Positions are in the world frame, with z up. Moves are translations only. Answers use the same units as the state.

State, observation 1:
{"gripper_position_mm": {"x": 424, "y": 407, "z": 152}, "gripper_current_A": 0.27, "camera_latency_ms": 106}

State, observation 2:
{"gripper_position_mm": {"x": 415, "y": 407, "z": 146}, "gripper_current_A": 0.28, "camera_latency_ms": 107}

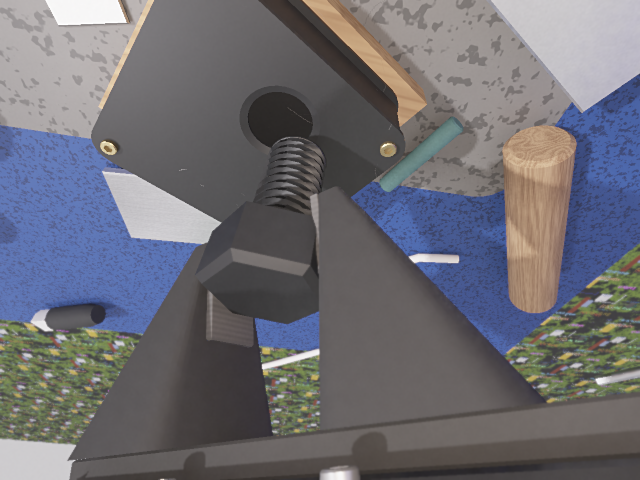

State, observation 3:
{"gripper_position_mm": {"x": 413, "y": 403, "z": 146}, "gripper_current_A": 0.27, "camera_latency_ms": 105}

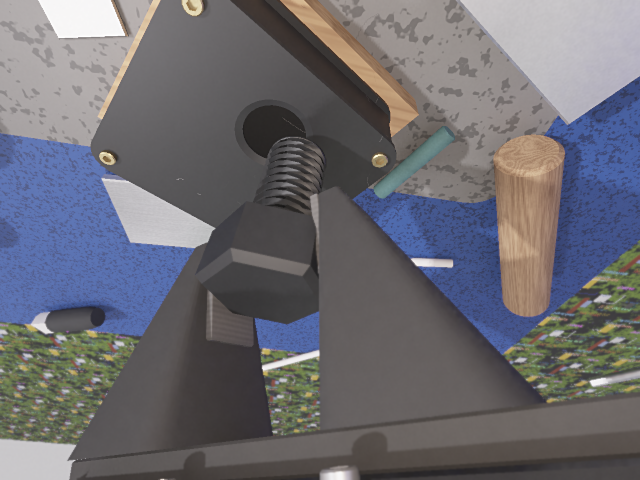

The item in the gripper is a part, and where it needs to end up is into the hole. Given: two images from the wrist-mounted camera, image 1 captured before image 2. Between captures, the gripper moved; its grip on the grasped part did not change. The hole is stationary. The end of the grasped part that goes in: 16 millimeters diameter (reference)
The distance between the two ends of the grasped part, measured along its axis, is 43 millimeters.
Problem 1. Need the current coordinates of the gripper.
{"x": 413, "y": 403, "z": 146}
